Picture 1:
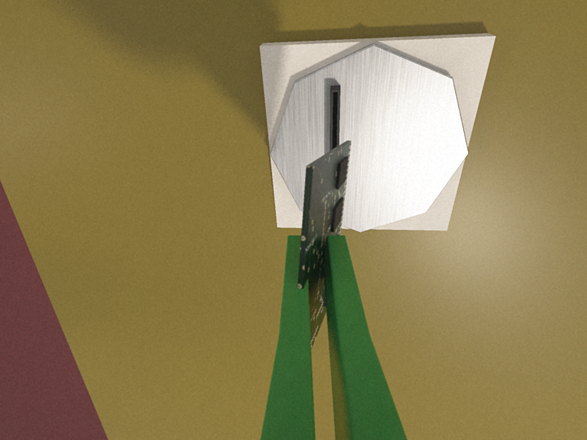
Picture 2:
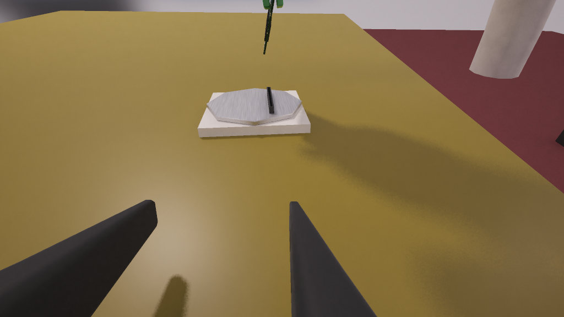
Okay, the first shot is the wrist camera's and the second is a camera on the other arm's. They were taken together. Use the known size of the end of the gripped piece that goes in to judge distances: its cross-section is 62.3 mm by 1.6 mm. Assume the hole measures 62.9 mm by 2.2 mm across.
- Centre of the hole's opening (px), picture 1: (334, 156)
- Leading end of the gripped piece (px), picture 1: (340, 222)
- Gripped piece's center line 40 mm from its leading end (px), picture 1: (313, 268)
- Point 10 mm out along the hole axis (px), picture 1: (334, 164)
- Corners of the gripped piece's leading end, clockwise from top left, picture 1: (346, 143), (351, 143), (334, 290), (330, 289)
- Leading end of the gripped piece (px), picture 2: (265, 40)
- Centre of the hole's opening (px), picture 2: (269, 95)
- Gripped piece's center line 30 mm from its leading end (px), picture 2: (271, 6)
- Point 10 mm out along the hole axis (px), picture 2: (269, 86)
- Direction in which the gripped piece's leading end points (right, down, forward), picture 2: [-0.22, 0.68, 0.70]
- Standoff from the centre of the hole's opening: 54.0 mm
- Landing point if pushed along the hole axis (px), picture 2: (267, 94)
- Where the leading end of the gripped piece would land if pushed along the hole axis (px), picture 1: (339, 163)

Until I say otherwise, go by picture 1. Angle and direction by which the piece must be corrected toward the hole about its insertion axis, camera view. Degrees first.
3° counterclockwise

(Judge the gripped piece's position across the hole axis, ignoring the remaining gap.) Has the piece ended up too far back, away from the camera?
Yes

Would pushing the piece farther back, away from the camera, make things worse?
Yes

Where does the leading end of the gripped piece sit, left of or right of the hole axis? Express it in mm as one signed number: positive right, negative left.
2.7

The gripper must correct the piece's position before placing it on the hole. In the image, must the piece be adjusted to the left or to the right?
To the left

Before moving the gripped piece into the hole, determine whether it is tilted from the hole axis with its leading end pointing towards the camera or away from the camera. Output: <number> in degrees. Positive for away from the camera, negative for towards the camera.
16

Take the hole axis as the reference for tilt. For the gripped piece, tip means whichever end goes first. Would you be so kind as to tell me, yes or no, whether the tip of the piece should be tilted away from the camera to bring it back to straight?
No

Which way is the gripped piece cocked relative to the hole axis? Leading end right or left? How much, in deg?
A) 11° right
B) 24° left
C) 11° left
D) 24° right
A

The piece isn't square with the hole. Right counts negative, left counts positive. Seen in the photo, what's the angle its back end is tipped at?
11°

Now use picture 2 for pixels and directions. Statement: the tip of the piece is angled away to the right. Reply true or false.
false

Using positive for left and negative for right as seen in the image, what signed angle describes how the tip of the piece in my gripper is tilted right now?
12°
